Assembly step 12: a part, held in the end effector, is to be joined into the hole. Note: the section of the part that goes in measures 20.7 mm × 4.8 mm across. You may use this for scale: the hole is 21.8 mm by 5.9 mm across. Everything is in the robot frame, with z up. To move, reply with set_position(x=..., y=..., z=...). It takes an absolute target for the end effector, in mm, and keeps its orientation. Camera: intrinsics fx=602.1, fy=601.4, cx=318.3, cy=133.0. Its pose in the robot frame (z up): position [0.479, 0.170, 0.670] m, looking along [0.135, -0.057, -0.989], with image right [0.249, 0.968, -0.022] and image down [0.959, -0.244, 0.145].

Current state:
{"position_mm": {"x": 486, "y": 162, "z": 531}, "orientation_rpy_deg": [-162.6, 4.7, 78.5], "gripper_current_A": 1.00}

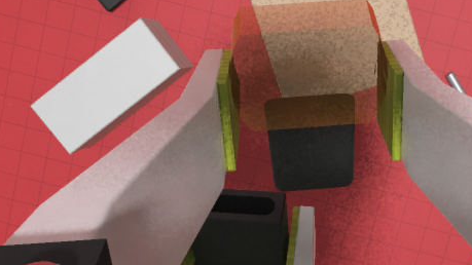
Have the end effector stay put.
set_position(x=486, y=162, z=531)
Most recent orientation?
[-162.6, 4.7, 78.5]
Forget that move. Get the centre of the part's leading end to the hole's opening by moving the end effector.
set_position(x=487, y=140, z=527)
